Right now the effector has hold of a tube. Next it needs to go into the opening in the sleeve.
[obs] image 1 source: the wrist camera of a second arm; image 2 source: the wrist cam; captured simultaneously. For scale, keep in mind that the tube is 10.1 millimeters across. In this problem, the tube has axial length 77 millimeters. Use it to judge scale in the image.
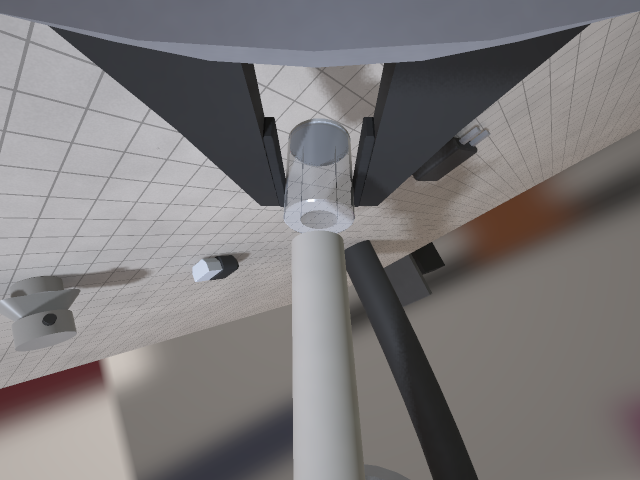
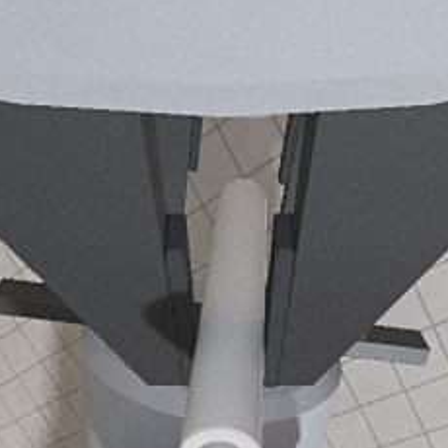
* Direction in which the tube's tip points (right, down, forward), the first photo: [-0.05, -0.89, 0.45]
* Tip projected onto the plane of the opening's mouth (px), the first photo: [317, 170]
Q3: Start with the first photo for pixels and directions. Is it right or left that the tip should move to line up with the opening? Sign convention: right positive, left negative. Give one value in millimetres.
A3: 0
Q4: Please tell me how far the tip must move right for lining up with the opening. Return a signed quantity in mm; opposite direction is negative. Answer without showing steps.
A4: 0
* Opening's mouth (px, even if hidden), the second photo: [256, 66]
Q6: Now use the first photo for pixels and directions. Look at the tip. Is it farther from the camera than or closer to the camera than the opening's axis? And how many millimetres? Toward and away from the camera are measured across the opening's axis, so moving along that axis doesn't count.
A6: 21 mm closer
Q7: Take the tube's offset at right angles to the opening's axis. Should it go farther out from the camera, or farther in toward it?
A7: Farther out from the camera, 21 mm.
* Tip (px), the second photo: [242, 203]
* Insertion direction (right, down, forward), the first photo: [0.00, -0.89, 0.45]
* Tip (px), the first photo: [317, 243]
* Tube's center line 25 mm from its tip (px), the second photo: [237, 258]
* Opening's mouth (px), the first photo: [319, 220]
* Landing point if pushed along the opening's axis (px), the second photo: [241, 172]
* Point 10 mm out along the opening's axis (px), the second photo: [257, 79]
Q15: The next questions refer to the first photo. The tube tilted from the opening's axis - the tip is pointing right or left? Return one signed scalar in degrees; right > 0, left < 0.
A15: -3
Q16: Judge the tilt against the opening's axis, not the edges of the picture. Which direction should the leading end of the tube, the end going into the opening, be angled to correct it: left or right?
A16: right
